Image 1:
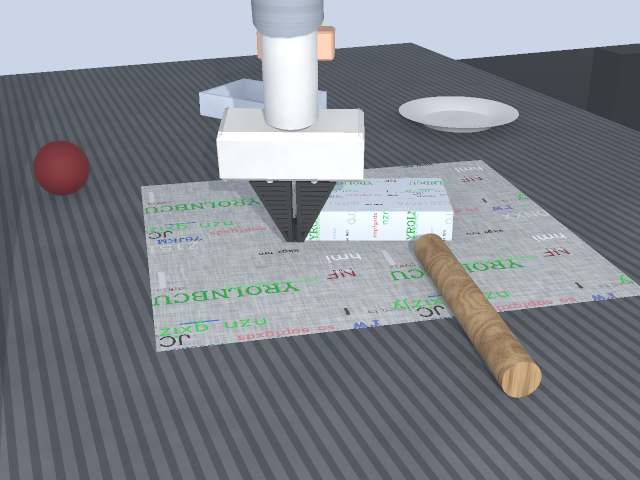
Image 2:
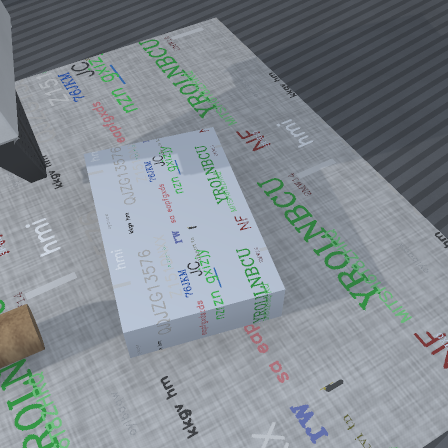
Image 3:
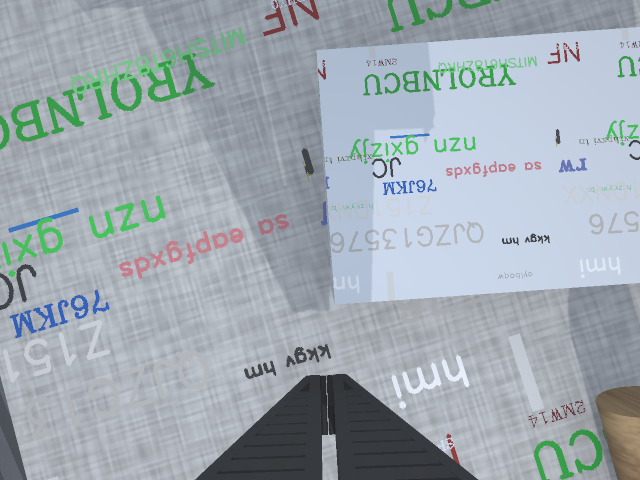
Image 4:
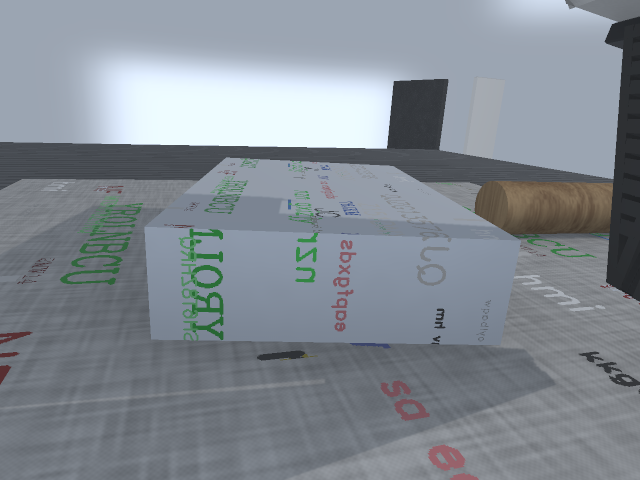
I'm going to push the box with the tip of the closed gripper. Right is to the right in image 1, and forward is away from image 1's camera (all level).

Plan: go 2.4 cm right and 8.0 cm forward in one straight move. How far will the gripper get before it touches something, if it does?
About 2.7 cm
